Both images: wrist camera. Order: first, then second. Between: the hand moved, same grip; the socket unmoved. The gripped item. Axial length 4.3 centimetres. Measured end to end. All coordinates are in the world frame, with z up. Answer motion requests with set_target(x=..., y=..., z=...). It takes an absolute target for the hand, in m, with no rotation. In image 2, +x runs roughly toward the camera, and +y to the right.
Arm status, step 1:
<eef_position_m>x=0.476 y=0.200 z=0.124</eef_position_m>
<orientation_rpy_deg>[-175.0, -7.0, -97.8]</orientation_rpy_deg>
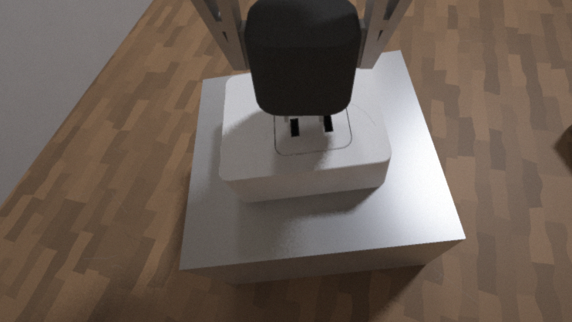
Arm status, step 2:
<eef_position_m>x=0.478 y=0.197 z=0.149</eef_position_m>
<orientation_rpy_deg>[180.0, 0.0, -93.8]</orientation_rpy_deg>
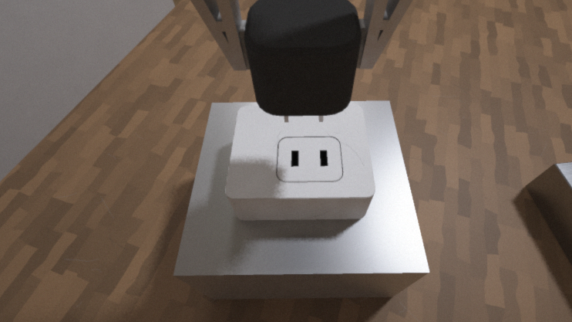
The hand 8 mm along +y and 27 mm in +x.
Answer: set_target(x=0.505, y=0.205, z=0.149)

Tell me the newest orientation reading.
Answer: [180.0, 0.0, -93.8]
